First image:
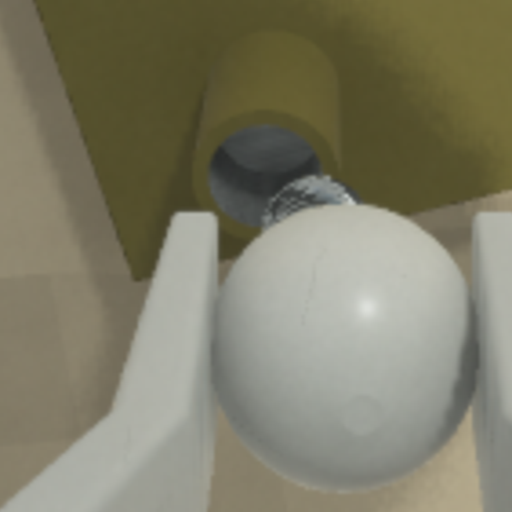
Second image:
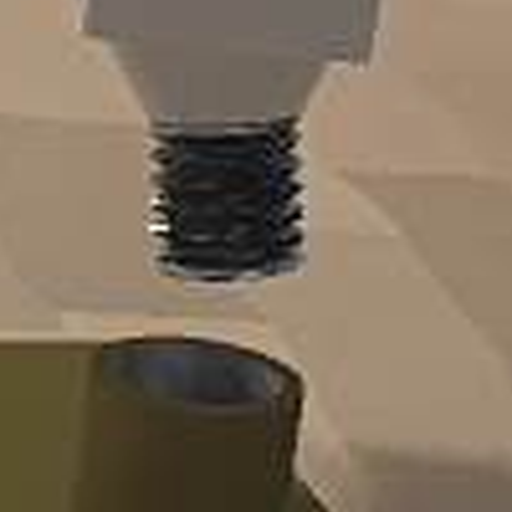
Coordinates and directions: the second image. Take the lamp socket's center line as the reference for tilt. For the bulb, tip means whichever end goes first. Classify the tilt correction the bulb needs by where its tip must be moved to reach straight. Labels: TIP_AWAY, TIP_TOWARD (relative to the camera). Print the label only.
TIP_AWAY

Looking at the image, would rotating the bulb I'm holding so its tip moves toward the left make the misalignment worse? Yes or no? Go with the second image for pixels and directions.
No

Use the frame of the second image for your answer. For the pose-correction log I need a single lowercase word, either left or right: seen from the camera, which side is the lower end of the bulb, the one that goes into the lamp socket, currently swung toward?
right

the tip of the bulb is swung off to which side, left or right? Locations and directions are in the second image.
right

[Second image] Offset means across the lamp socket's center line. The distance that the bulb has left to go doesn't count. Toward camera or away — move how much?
6 mm toward the camera.

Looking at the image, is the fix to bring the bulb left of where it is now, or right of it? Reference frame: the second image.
The fix is to bring it left.

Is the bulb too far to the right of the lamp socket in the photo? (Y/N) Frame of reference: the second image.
Y

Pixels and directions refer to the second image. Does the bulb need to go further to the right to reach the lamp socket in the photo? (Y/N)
N
